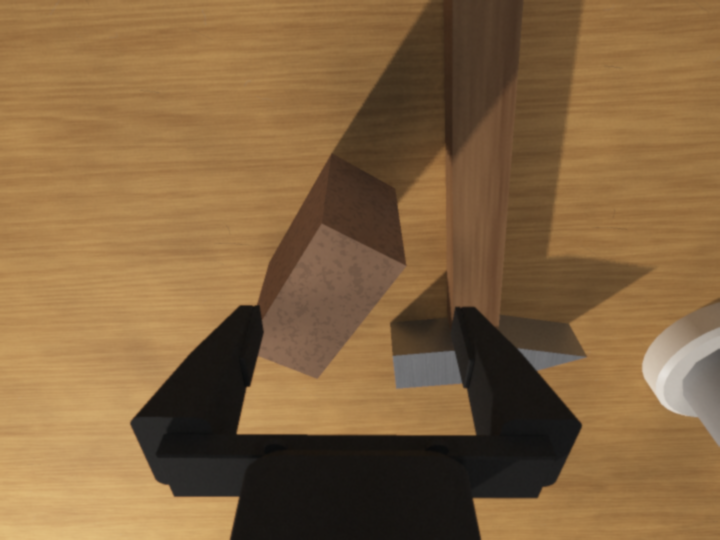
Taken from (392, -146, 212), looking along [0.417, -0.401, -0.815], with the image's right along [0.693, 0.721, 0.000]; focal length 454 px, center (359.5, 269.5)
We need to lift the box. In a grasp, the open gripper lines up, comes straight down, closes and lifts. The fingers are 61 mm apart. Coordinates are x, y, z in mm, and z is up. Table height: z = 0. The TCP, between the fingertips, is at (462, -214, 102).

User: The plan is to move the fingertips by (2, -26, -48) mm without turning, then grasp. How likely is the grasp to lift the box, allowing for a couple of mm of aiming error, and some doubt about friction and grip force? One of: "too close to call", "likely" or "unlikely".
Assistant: too close to call

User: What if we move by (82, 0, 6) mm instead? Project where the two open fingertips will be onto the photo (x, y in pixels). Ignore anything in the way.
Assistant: (426, 445) and (584, 446)

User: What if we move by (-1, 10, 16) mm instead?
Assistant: (272, 336) and (487, 337)

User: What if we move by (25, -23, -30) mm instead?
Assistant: (287, 331) and (433, 332)

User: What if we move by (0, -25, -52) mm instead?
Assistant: (246, 268) and (386, 269)
